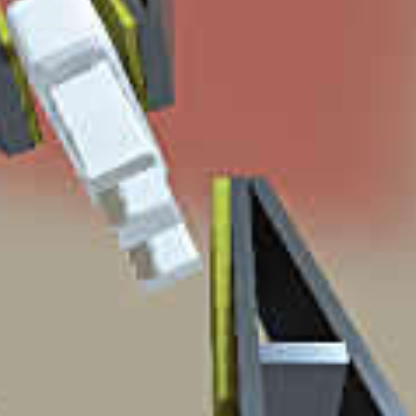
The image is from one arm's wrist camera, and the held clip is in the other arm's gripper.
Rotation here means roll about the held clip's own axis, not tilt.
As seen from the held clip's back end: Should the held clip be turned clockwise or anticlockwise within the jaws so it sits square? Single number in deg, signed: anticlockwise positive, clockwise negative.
11
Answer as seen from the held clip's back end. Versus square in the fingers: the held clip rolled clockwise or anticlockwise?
clockwise
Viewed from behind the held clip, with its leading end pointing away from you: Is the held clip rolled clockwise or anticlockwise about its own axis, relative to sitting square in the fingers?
clockwise
